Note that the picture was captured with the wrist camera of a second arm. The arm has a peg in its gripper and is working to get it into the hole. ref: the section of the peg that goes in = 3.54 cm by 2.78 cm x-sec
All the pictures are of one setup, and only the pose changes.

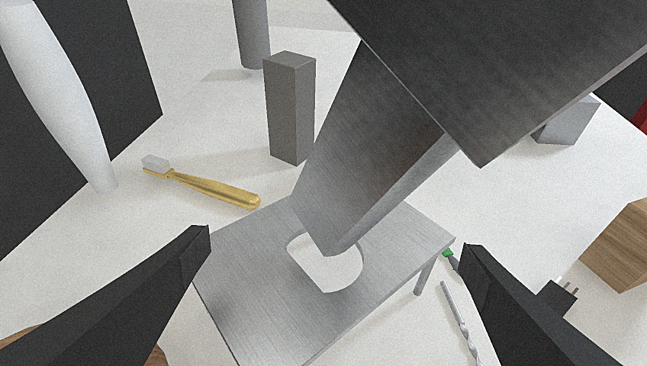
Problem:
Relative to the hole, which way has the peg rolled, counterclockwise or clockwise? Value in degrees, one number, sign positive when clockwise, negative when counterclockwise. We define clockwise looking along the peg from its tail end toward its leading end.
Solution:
0
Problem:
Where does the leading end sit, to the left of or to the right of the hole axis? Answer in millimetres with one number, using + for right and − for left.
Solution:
-1.1

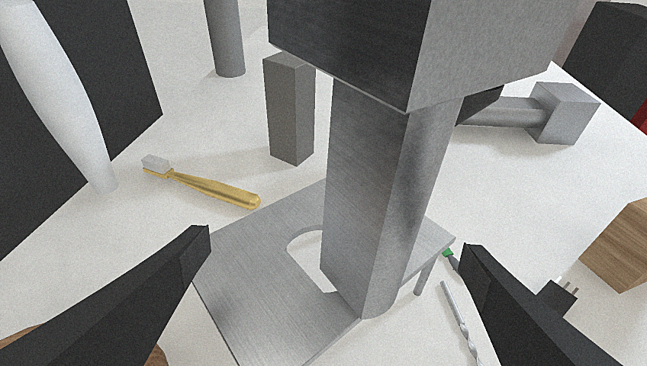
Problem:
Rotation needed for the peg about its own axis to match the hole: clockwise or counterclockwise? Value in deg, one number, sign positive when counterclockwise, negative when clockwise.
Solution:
4
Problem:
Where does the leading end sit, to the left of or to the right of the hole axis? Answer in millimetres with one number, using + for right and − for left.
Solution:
17.0

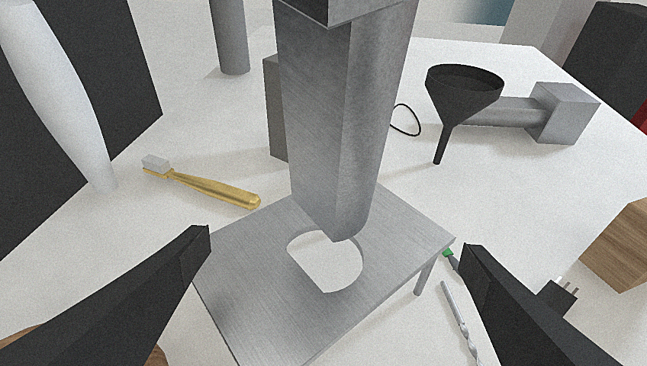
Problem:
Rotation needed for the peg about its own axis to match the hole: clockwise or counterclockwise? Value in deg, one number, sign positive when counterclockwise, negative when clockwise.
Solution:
0
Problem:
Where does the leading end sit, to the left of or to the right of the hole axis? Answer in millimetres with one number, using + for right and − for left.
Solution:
1.6

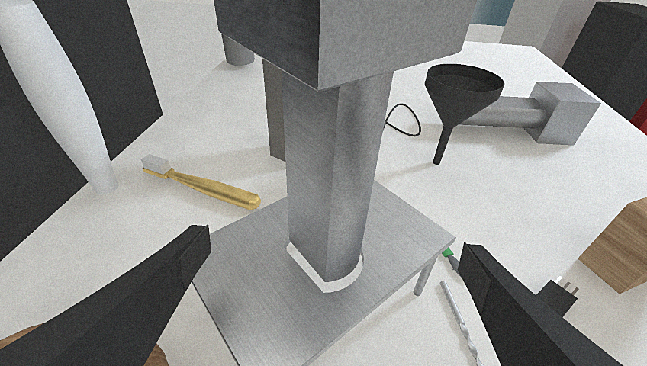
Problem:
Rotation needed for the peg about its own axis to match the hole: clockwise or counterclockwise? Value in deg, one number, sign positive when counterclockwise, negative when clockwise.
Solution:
2
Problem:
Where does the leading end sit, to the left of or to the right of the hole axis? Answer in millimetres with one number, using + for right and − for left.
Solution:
0.1

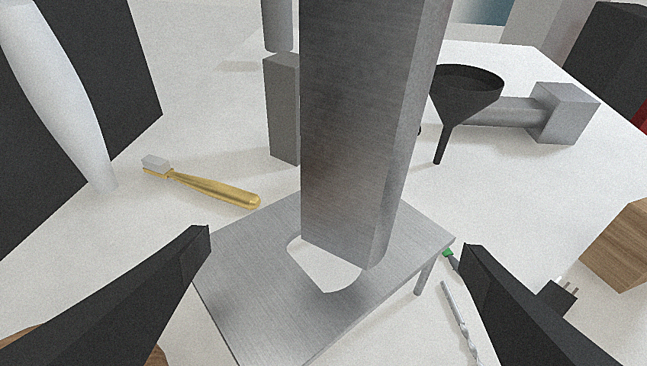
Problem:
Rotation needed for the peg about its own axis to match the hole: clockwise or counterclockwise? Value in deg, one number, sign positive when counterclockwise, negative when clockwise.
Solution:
-21
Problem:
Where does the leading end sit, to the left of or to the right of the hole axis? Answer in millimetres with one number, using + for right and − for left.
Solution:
8.7

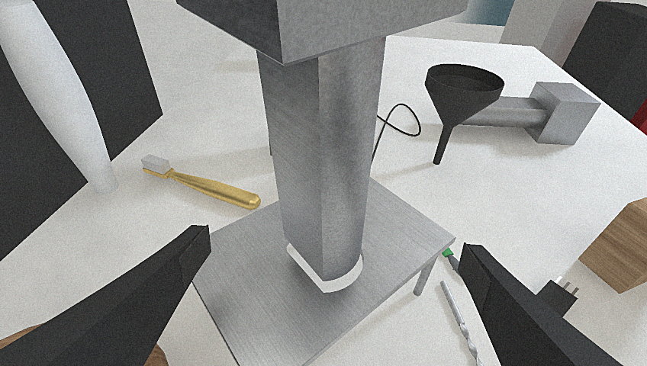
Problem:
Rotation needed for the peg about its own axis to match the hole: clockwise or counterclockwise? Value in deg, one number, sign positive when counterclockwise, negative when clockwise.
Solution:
1
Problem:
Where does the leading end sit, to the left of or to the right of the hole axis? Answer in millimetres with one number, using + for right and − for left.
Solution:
-0.9

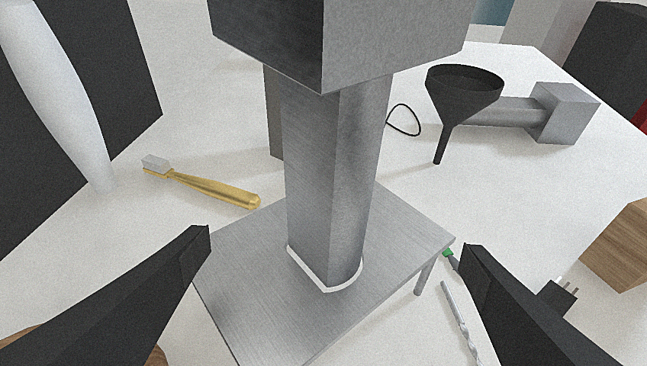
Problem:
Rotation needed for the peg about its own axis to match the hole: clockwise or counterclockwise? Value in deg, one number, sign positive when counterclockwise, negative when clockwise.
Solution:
0
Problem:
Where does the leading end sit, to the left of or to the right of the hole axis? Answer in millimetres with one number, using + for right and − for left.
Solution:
0.4

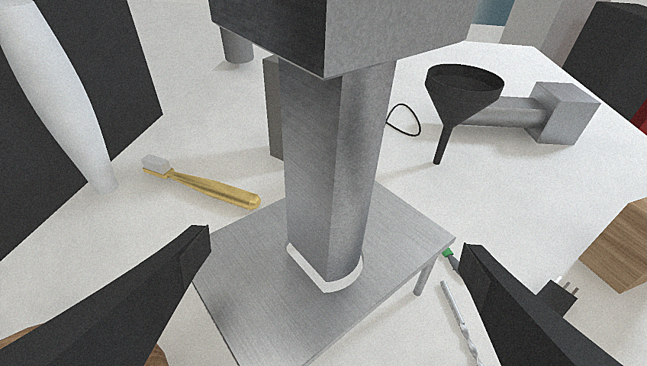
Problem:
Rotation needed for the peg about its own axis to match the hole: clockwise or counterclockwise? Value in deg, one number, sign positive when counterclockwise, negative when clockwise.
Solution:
0
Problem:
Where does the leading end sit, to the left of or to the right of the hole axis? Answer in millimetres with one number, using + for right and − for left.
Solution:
0.0
